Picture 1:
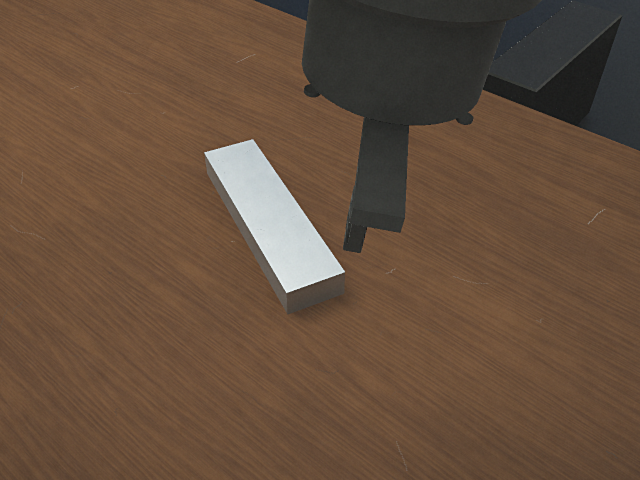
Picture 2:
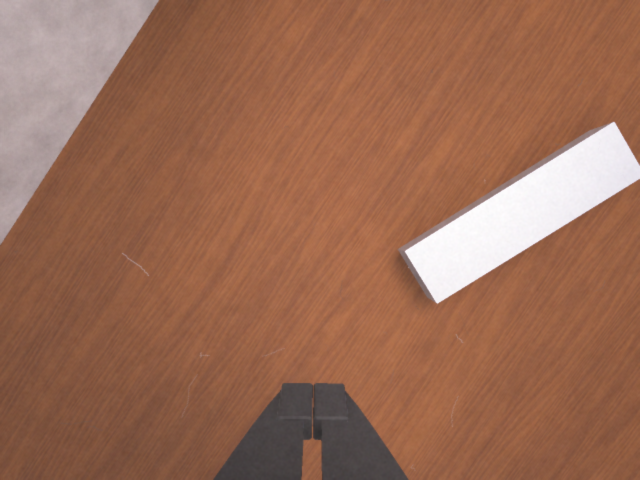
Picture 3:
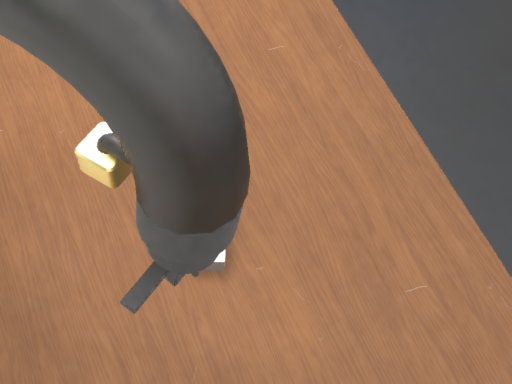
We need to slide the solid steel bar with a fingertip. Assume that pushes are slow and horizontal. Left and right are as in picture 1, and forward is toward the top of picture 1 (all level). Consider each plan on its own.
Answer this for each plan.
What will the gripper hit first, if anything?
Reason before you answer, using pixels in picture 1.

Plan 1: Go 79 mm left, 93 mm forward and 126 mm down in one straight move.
Path of the gripper's tip: (353, 234) to (214, 277)
Height above the table: 119 mm to -7 mm
After 166 mm, a finger hits the table at (220, 286).
Answer: The table

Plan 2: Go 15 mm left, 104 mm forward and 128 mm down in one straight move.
Path of the gripper's tip: (353, 234) to (316, 266)
Height above the table: 119 mm to -9 mm
After 130 mm, a finger hits the solid steel bar at (324, 273).
Answer: The solid steel bar
